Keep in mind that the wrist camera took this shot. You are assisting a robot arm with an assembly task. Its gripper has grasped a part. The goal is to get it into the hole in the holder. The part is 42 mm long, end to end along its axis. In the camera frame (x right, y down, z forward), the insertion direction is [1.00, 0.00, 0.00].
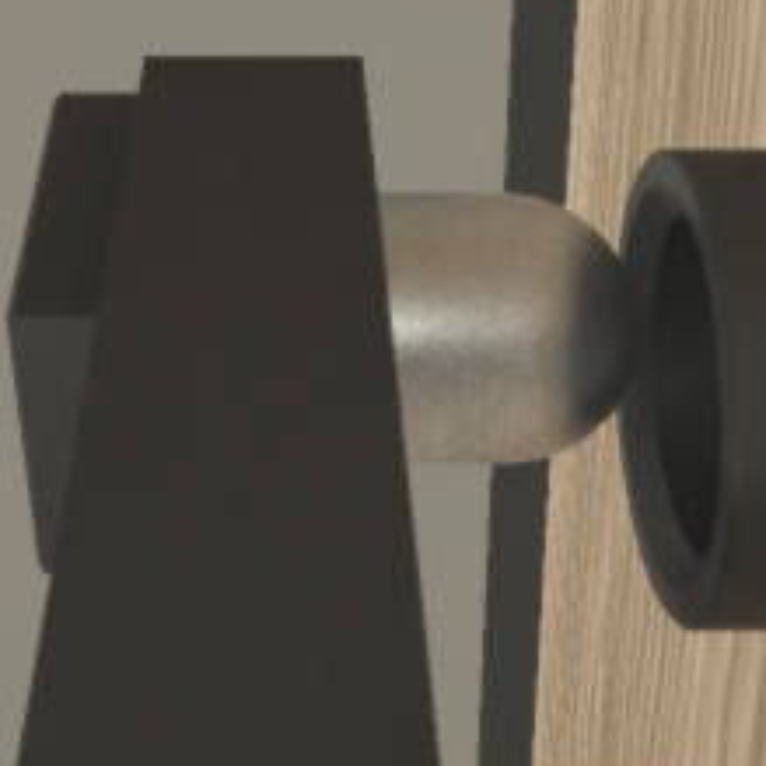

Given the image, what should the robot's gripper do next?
Shift the part 3.9 mm toward the bottom of the picture and 3.0 mm to the near side. Then slide it straight in.
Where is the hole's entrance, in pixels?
(663, 381)
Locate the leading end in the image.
(634, 325)
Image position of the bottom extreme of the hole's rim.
(672, 558)
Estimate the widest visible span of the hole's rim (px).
349 px
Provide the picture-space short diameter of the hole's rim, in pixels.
85 px
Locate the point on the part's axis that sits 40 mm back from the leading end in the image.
(78, 325)
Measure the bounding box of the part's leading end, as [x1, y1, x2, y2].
[628, 299, 641, 352]
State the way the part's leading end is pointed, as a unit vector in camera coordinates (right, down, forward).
[1.00, 0.00, 0.00]
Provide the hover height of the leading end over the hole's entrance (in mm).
1.1 mm
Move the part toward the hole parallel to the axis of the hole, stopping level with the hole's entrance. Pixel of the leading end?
(650, 325)
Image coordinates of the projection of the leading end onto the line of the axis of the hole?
(647, 381)
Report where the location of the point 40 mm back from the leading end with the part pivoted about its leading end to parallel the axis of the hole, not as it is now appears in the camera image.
(78, 325)
